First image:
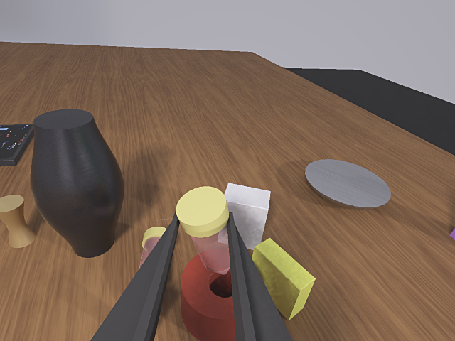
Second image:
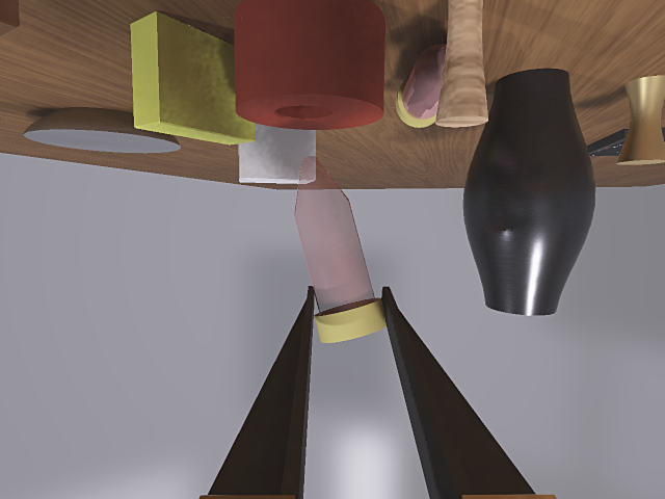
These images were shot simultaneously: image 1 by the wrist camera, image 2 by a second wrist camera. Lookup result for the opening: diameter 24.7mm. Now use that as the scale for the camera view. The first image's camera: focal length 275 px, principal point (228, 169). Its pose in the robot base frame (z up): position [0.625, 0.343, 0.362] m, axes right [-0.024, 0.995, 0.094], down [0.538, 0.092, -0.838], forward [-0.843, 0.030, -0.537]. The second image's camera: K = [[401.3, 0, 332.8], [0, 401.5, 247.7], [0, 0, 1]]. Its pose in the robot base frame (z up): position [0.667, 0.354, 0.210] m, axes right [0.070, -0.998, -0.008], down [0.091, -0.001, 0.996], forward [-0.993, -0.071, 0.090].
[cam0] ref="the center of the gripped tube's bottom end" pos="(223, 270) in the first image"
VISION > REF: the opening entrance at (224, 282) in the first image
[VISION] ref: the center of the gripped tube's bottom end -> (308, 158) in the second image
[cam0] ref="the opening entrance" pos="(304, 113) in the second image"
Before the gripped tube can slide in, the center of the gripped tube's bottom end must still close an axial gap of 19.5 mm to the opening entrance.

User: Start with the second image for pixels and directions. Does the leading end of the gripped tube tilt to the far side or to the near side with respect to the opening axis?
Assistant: Far side

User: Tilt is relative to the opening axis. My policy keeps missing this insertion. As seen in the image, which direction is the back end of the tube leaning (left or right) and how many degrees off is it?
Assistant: Right, 14 degrees

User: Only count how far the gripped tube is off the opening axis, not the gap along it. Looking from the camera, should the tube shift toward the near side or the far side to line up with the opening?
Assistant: Far side

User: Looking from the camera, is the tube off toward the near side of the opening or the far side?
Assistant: Near side

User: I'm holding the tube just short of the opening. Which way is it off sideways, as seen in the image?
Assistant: Right.
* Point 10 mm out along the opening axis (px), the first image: (225, 274)
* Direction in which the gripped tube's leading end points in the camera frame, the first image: [0.16, 0.74, 0.66]
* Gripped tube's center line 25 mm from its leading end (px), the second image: (323, 214)
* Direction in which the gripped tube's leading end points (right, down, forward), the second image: [-0.25, -0.97, 0.06]
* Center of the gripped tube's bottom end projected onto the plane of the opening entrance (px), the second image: (309, 111)
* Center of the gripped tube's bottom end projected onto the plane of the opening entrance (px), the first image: (221, 286)

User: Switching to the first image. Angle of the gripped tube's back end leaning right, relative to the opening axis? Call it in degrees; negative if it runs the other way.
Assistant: -14
